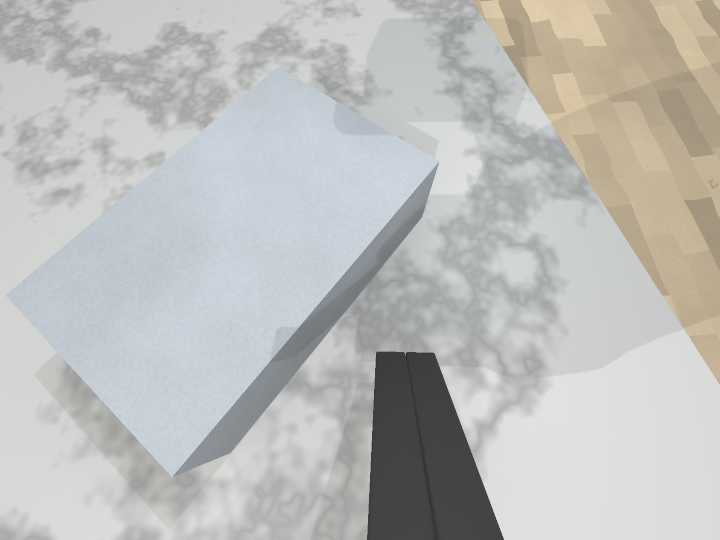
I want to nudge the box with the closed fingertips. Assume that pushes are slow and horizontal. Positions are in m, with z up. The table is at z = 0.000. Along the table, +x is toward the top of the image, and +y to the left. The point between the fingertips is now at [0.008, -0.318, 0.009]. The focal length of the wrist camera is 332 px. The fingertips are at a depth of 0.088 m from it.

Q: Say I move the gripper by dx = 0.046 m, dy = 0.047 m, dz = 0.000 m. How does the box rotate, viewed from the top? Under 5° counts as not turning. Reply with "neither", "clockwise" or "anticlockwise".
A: anticlockwise

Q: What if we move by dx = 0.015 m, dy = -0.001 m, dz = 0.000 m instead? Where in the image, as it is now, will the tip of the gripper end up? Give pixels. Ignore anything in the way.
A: [405, 315]
